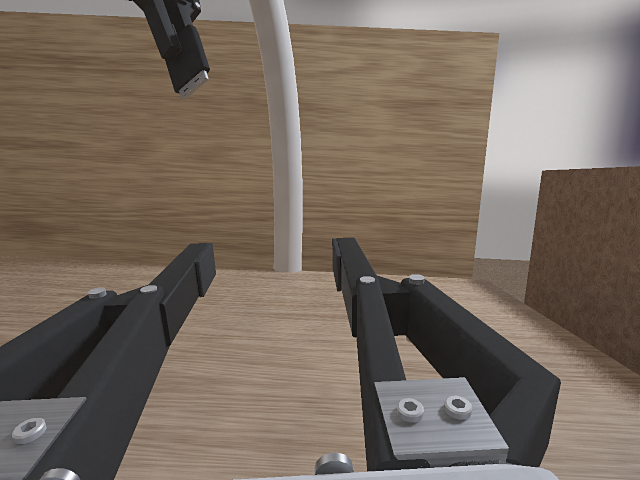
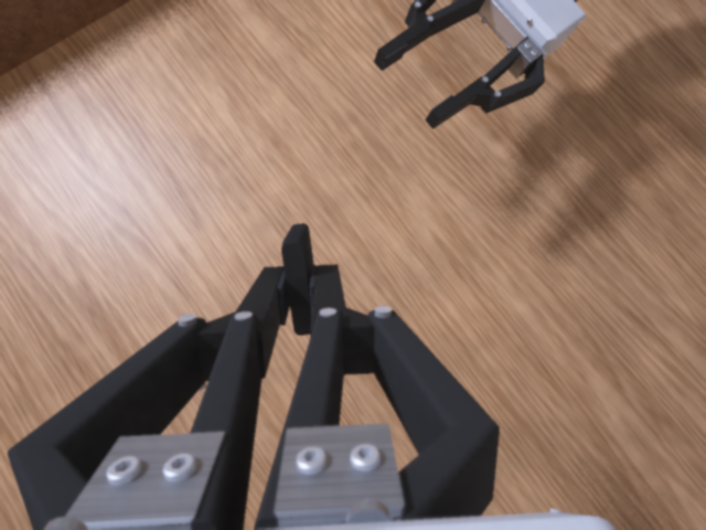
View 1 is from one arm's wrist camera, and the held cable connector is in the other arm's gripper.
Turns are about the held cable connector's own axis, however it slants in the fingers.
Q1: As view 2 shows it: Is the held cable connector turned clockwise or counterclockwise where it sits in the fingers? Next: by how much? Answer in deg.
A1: counterclockwise, 5°
